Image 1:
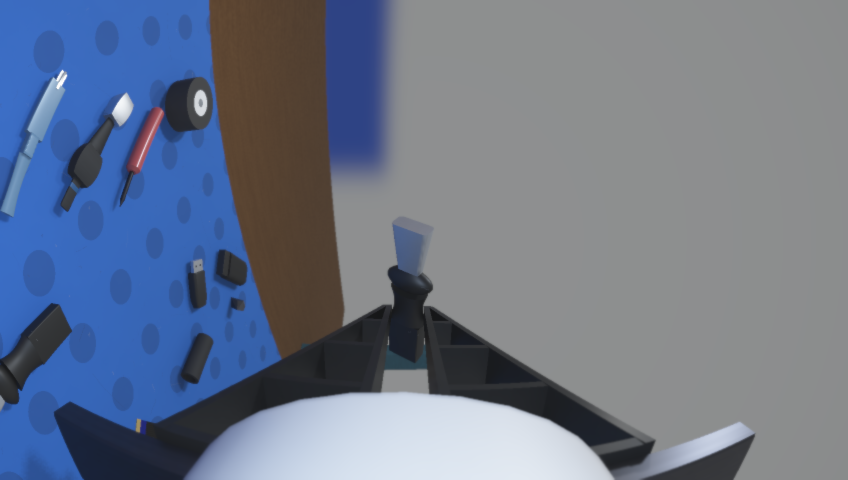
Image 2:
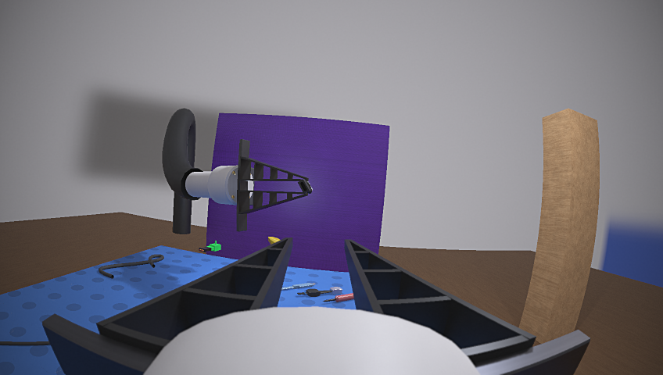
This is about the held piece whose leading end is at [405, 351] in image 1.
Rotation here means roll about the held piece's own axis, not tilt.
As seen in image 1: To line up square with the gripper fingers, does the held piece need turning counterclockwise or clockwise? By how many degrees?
counterclockwise, 30°
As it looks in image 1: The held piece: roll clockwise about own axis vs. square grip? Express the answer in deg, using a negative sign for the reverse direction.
30
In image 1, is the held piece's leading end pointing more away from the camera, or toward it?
away
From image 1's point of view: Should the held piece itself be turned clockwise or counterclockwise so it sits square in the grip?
counterclockwise
